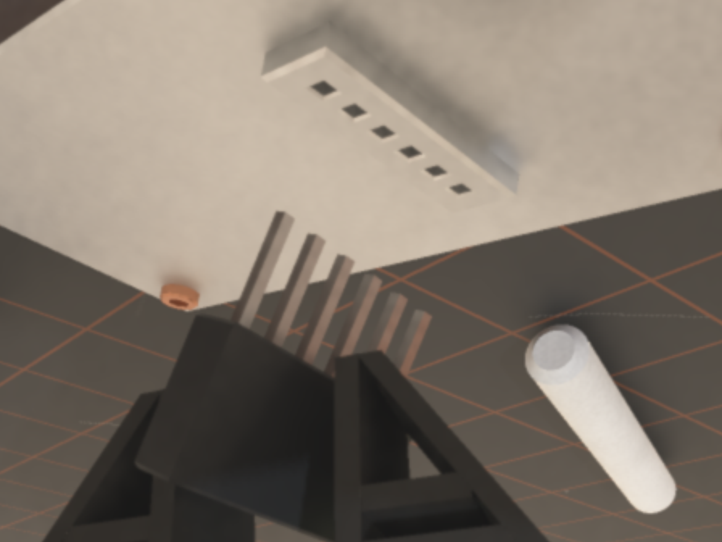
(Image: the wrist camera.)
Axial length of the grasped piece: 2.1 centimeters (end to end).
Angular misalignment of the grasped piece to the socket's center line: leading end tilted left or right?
Right
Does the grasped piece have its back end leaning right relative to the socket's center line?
No
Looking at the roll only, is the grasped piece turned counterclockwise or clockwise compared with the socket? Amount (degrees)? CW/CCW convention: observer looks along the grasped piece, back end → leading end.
Clockwise, 3.1°
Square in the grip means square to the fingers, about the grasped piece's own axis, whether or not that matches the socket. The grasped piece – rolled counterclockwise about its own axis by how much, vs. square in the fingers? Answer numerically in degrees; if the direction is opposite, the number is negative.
+24.5
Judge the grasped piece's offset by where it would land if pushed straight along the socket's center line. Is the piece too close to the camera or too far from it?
Too close
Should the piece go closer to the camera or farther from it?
Farther
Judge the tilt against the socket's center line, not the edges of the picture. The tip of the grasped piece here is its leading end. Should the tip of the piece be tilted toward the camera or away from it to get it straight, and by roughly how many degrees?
Away from the camera, 9.3°
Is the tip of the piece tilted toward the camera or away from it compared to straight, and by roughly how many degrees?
Toward the camera, 9.3°
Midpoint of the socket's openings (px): [396, 144]
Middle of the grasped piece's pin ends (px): [360, 267]
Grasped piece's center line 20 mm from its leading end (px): [260, 504]
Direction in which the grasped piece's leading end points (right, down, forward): [0.39, -0.92, -0.01]
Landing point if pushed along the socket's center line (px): [383, 124]
